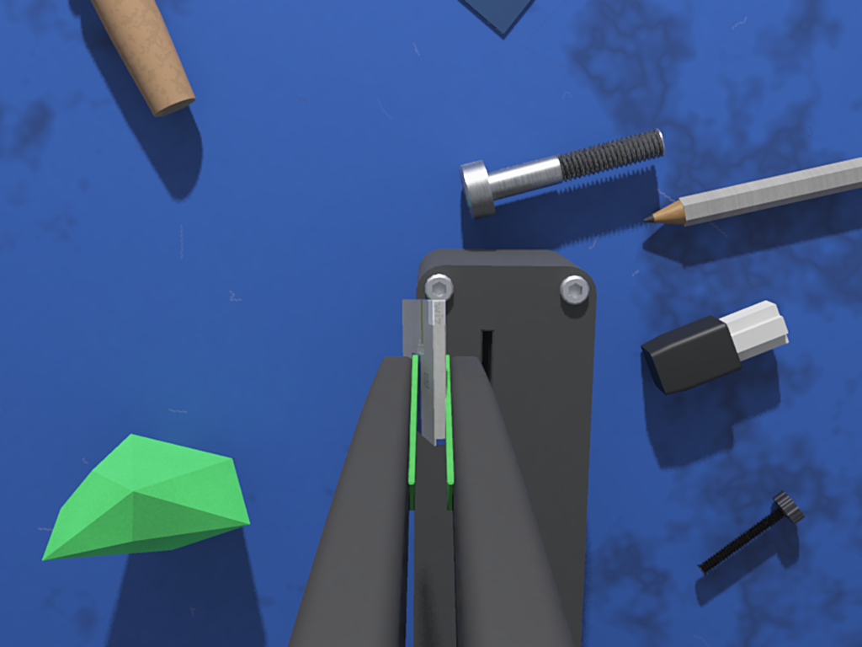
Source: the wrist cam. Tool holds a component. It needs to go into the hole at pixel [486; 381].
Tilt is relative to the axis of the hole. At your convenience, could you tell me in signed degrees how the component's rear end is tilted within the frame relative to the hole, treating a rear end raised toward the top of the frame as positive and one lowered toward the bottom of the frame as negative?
+8°

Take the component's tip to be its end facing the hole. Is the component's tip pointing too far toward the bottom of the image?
Yes

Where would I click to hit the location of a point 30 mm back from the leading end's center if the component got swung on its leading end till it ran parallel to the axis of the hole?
x=403, y=398

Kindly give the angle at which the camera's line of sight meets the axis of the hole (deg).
14°

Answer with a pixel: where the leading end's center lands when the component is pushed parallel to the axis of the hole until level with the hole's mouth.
x=411, y=327

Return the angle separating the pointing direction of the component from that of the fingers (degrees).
28°

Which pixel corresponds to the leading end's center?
x=408, y=359

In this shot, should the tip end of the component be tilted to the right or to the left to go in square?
It should be tilted to the right.

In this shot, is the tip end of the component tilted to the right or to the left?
It's tilted to the left.

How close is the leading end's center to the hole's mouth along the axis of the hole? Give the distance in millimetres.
Can't tell exactly from nearly end-on: about 21 to 44 mm. A side view would settle it.

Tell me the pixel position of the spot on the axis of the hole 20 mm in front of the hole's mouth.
x=492, y=403

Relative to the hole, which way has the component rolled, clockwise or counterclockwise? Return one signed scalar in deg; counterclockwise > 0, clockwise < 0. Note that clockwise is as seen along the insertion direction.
1

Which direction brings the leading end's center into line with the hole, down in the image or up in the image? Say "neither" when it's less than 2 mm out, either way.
down

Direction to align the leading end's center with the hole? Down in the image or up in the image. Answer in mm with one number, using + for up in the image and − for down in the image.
-13

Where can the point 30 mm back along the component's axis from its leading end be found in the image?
x=437, y=372

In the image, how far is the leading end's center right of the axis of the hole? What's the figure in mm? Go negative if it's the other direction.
-18

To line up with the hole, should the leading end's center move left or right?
right

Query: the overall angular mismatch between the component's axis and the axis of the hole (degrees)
14°
